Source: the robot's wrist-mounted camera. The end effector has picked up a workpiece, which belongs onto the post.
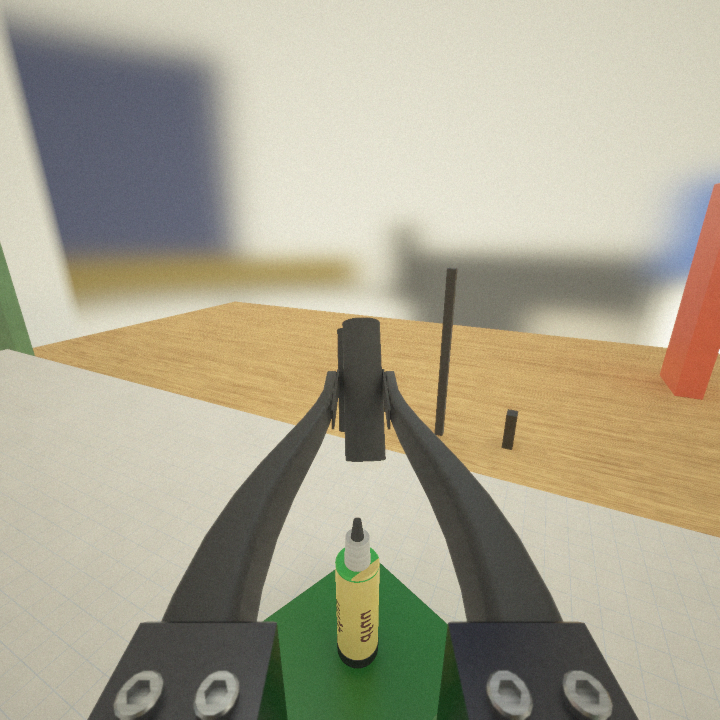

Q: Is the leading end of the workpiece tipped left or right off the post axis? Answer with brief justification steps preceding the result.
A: Leading end at (365, 460)
50 mm back along its center line: (361, 328)
If it were straight, that would be at (366, 327)
The difference has a component of 4.8 px left
At about 2.8 px/mm, that's 4.8 / 2.8 = 1.7 mm
Its upper end leans asin(1.7 / 50) = 2° that way, so its leading end points right
So: right
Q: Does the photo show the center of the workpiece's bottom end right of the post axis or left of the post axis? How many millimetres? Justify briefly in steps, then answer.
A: Leading end at (365, 460), post at (357, 520)
Gap along the axis ≈ 28.8 mm
Pushed straight on, it lands at (365, 523)
Its miss has a component of 7.9 px right
Scale that way ≈ 2.54 px/mm
Offset = 7.9 / 2.54 = 3.1 mm
So: 3.1 mm right
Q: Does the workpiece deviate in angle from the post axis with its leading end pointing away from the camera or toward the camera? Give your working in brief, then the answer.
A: If it were straight, the workpiece would be seen about 56° from end-on
It's seen about 87° from end-on
Its upper end leans 87 - 56 = 31° away from the camera, so its leading end points toward the camera
So: toward
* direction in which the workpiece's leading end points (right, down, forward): [0.03, 0.98, -0.20]
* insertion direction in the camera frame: [0.00, 0.94, 0.33]
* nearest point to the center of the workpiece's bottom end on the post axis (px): (357, 457)
